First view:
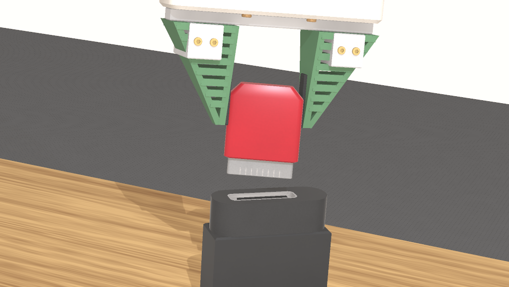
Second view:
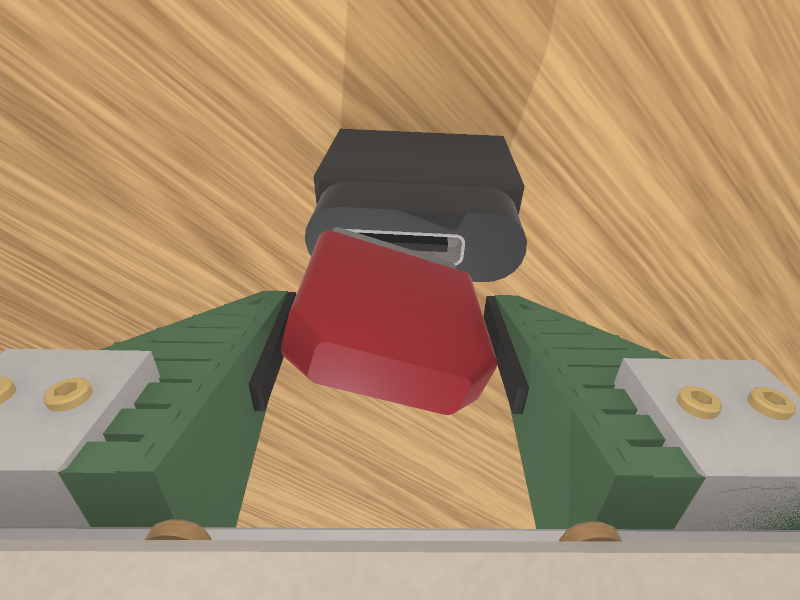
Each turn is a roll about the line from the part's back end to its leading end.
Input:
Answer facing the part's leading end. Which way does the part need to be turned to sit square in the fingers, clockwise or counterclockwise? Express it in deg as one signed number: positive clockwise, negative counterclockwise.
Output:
17.4

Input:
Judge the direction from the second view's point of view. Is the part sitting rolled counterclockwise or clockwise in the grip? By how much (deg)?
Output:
clockwise, 17.4°

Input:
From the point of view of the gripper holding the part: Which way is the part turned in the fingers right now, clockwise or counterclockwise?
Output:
clockwise
